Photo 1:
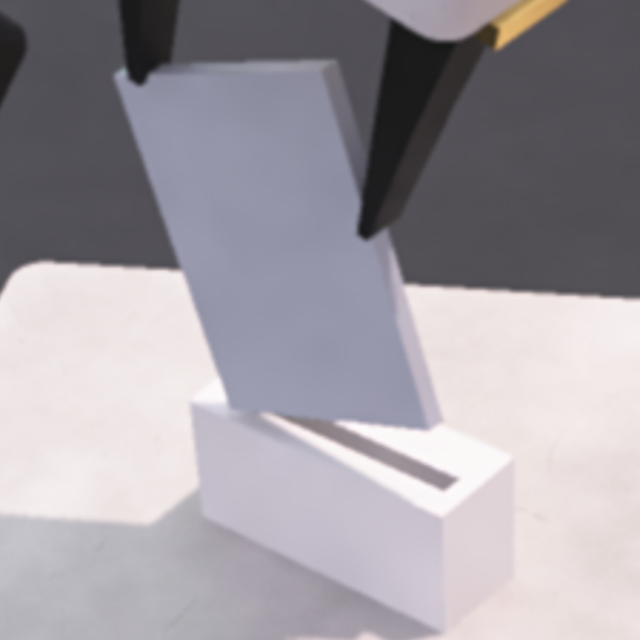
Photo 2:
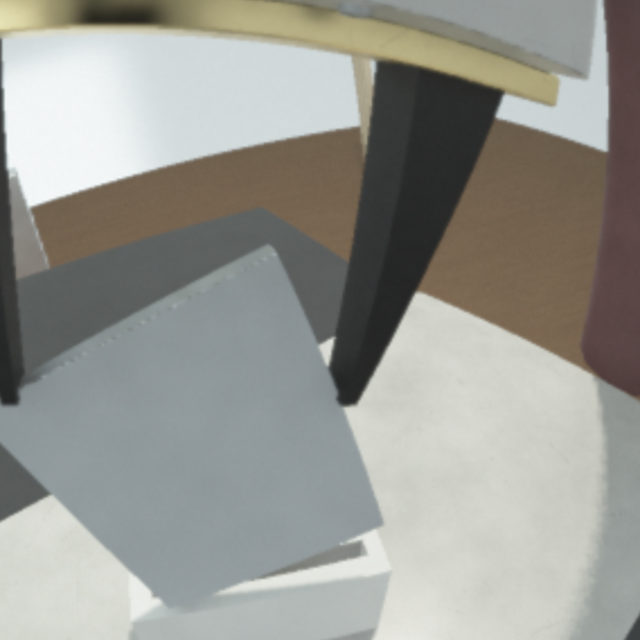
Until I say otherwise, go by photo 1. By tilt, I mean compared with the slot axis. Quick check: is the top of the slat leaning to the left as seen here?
Yes.
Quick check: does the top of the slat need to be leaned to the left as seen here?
No.
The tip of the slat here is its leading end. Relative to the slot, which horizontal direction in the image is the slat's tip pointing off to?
Right
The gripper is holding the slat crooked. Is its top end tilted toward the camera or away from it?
away
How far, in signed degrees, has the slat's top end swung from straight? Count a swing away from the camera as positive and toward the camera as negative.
+12°
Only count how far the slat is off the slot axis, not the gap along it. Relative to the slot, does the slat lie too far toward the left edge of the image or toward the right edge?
It lies too far toward the left edge.
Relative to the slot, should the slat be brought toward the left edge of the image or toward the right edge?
It should be brought toward the right edge.
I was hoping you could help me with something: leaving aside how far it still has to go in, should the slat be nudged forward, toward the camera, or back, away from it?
back
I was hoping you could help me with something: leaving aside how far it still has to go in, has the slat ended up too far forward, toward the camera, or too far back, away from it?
forward
